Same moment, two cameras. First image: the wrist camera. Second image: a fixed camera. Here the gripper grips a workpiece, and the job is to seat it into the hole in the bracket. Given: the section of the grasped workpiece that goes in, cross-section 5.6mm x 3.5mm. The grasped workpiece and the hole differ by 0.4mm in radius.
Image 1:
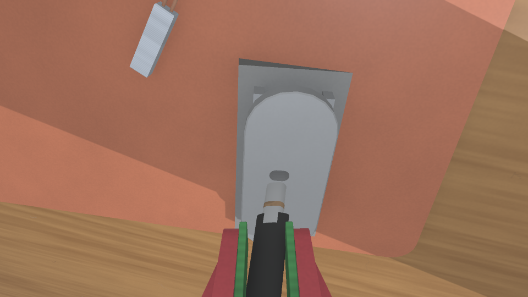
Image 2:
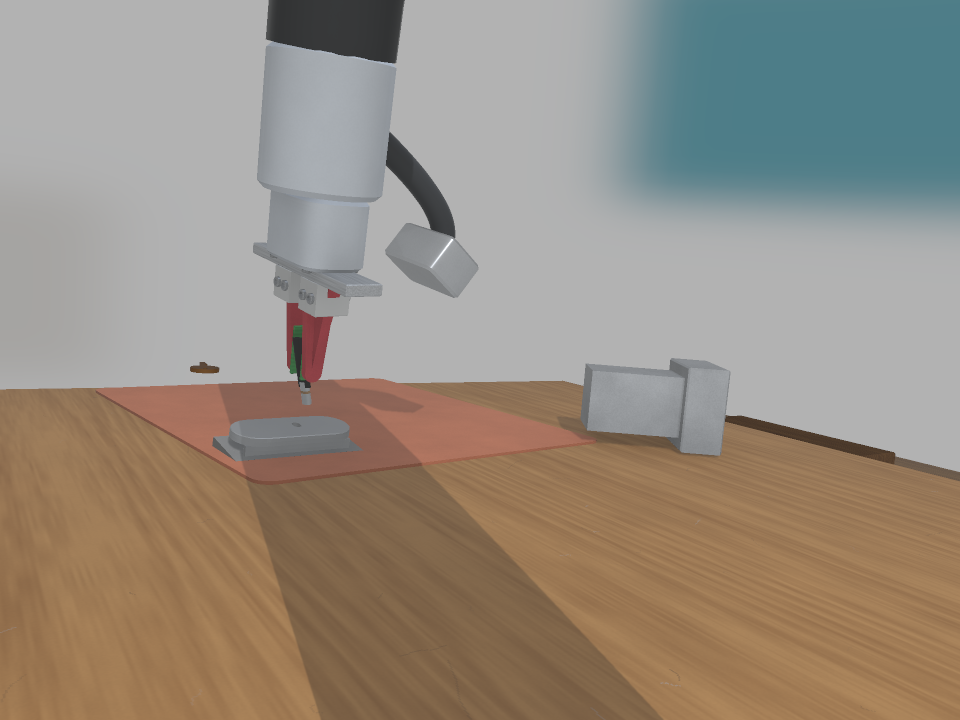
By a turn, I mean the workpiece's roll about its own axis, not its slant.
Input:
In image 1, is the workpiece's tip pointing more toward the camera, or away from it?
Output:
away

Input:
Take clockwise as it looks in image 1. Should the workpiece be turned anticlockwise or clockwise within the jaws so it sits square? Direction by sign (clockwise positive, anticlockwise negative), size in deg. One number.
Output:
16.5

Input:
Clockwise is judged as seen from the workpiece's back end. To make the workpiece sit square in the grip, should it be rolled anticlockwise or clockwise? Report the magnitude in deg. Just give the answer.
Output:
16.5 degrees clockwise

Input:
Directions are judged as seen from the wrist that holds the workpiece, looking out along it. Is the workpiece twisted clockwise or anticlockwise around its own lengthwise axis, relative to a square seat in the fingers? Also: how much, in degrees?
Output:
16.5 degrees anticlockwise
